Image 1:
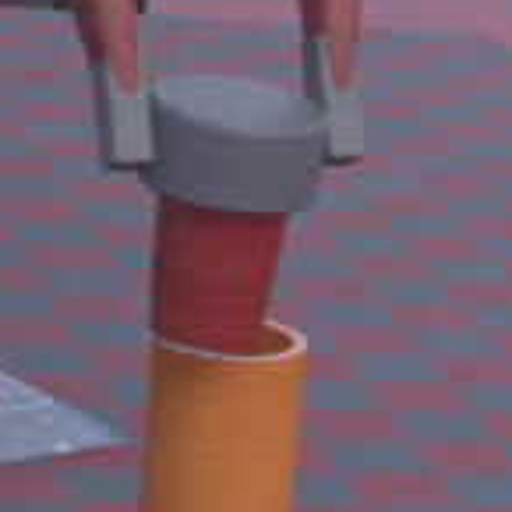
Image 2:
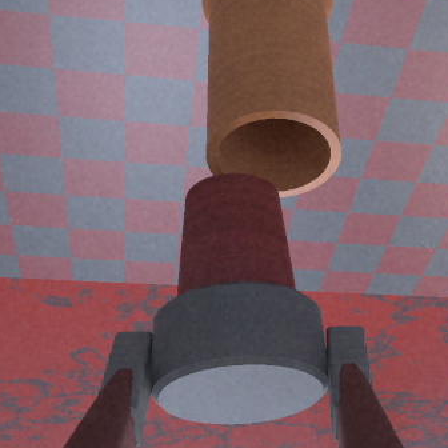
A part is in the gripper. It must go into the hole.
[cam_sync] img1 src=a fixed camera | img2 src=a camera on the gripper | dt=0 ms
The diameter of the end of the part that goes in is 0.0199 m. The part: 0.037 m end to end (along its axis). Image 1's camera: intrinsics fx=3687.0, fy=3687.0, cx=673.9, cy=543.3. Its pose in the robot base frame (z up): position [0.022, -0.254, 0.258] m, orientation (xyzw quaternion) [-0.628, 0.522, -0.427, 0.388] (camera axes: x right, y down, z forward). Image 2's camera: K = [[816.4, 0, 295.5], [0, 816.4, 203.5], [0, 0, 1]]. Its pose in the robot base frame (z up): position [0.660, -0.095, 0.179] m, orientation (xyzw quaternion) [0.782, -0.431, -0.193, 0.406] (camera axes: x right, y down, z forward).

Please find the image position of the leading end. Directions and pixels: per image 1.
(204,332)
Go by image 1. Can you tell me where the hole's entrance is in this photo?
(230,336)
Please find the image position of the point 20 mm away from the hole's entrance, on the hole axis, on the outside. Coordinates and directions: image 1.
(242,213)
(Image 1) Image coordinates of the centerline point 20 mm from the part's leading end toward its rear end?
(222,209)
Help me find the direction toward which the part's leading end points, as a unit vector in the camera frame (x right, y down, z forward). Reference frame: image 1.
[-0.18, 0.91, 0.36]
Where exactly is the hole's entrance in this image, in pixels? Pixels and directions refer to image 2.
(274,157)
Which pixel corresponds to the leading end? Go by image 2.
(232,200)
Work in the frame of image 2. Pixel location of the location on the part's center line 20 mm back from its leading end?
(237,298)
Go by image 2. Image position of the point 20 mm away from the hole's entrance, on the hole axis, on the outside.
(278,251)
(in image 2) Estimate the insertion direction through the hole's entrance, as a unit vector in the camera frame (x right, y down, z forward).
[-0.05, -0.80, 0.60]
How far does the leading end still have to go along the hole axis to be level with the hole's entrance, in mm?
3 mm
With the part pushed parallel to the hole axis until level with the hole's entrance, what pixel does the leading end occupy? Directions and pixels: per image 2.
(232,185)
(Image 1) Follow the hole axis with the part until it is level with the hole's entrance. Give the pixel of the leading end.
(202,353)
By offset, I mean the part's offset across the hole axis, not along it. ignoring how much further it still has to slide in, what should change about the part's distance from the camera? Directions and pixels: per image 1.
make it farther
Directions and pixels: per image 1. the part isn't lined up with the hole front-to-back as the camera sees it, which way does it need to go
back, away from the camera
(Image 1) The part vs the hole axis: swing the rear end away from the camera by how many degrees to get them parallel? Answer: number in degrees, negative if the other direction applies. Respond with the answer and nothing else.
2
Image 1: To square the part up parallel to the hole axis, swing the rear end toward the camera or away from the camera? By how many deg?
2° away
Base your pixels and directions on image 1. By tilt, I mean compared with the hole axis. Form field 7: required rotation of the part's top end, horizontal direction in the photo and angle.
Left, 3°
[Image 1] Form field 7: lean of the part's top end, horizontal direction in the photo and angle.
Right, 3°
